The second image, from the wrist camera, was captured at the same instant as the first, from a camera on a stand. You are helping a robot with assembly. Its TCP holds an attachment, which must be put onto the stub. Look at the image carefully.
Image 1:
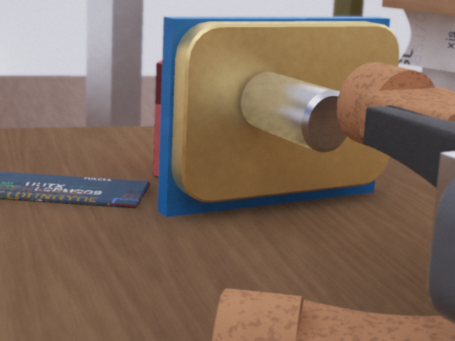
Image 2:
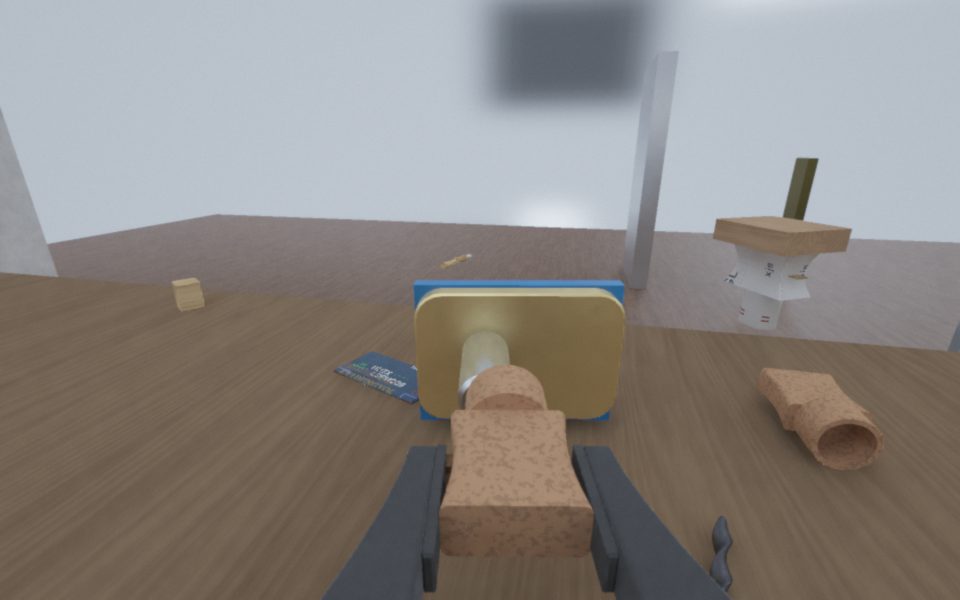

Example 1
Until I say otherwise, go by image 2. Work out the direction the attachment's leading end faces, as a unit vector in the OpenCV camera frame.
[0.01, -0.33, 0.94]

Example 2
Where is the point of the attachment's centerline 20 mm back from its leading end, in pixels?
(508, 443)

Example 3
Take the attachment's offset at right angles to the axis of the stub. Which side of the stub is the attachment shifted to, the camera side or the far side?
The camera side, 7 mm.

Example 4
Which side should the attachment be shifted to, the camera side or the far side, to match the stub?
The far side, 7 mm.

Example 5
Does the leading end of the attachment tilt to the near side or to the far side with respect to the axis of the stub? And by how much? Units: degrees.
0°

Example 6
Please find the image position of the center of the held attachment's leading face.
(505, 399)

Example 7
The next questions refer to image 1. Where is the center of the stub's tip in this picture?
(330, 122)

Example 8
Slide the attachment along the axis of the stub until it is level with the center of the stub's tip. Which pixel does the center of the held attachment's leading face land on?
(348, 96)

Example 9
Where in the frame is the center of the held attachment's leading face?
(369, 103)

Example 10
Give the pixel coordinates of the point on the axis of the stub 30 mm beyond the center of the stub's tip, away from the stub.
(399, 146)

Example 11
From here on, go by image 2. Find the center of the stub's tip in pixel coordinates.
(486, 401)

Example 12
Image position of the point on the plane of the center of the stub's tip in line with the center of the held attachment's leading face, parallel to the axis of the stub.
(503, 381)

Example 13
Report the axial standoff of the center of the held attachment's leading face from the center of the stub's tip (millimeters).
10 mm

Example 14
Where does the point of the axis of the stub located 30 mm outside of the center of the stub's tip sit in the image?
(487, 468)

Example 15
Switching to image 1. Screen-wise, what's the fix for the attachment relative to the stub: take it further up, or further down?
Take it further down on the screen.

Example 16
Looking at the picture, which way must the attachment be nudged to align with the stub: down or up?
Down
